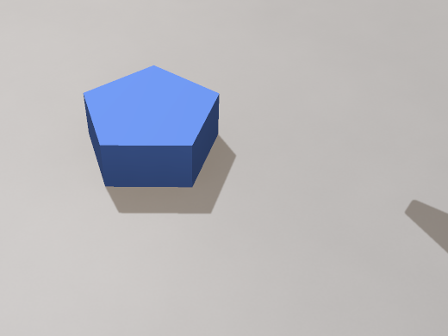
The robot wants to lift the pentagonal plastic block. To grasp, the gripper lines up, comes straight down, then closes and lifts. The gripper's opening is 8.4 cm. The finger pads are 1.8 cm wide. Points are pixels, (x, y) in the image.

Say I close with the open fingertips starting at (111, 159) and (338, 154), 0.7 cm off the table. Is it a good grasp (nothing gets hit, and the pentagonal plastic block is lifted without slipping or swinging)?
No
